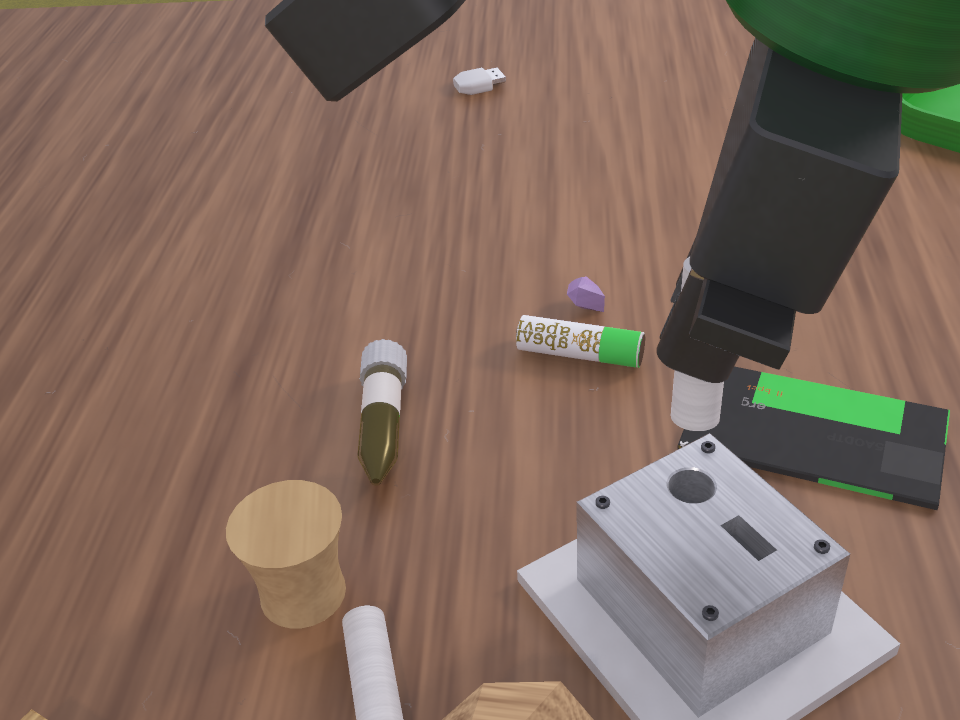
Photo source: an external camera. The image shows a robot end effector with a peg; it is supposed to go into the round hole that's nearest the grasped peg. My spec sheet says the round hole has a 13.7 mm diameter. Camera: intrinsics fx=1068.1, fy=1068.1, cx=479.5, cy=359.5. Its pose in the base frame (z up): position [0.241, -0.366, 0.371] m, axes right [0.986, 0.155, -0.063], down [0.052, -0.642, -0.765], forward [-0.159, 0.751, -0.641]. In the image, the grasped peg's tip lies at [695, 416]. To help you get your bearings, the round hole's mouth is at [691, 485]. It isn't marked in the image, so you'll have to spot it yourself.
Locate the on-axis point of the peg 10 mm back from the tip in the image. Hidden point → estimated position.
[698, 386]
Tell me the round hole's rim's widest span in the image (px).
47
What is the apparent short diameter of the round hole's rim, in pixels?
33
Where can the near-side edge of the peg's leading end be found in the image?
[693, 430]
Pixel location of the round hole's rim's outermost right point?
[715, 487]
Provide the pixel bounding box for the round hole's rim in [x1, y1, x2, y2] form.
[668, 468, 715, 502]
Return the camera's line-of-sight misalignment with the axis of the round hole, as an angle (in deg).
44
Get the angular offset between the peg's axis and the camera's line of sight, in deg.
55
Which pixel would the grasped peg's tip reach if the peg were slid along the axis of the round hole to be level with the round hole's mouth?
[687, 503]
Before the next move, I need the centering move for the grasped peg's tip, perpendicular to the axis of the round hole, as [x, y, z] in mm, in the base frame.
[1.2, 7.4, 0.0]
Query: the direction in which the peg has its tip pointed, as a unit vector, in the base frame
[-0.02, -0.13, -0.99]
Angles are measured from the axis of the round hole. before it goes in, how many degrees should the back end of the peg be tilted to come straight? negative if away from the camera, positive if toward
+8°
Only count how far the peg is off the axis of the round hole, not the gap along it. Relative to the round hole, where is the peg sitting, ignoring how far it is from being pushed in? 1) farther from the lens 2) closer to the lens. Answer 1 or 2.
2
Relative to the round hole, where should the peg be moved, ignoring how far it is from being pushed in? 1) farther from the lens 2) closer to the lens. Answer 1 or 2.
1
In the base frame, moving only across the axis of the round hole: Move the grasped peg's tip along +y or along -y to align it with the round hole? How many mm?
7 mm +y
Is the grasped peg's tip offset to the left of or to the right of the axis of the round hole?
Left
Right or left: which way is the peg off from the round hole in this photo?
It's off to the left.
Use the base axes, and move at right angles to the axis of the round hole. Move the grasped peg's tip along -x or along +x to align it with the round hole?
+x
